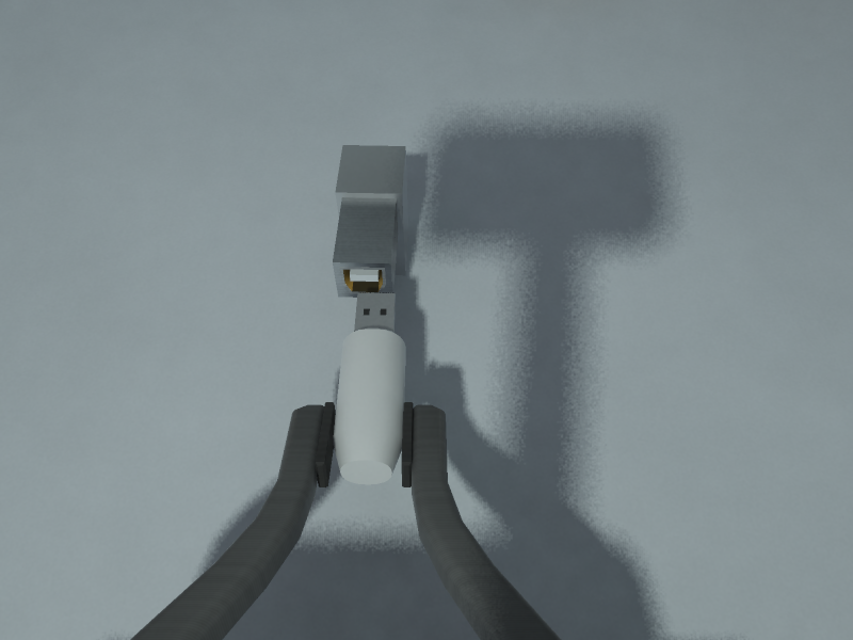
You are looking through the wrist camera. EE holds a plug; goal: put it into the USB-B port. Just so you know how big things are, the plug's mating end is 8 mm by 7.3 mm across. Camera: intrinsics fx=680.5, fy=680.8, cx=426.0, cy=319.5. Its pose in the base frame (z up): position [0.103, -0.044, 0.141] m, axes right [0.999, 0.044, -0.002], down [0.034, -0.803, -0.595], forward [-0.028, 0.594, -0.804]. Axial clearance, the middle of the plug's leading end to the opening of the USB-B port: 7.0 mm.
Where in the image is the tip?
(377, 303)
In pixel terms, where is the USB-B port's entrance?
(363, 280)
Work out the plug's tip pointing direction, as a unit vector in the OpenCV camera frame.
[0.00, -0.75, 0.66]
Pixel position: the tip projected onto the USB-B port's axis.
(361, 305)
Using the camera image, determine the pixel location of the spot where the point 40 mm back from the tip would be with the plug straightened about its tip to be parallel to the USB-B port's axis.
(361, 474)
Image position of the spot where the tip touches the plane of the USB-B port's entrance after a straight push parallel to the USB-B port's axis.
(379, 279)
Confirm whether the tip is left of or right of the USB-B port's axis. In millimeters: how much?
right, 3.5 mm
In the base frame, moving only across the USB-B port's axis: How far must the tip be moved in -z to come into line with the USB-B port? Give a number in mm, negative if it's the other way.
0.7
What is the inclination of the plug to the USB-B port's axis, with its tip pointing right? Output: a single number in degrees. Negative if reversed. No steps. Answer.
-1
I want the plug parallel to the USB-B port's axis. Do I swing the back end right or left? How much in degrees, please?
left, 1°
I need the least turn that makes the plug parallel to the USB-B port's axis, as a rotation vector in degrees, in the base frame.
[5, 0, -2]
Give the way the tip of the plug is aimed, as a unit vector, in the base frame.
[-0.04, 1.00, -0.08]
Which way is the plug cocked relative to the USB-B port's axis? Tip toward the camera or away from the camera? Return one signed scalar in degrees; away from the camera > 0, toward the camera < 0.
5
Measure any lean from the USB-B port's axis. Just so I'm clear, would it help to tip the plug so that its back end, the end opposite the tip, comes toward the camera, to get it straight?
No
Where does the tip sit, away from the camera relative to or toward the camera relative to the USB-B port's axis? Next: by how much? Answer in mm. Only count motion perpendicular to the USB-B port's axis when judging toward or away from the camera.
toward, 1.2 mm
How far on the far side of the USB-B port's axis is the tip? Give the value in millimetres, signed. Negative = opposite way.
-1.2
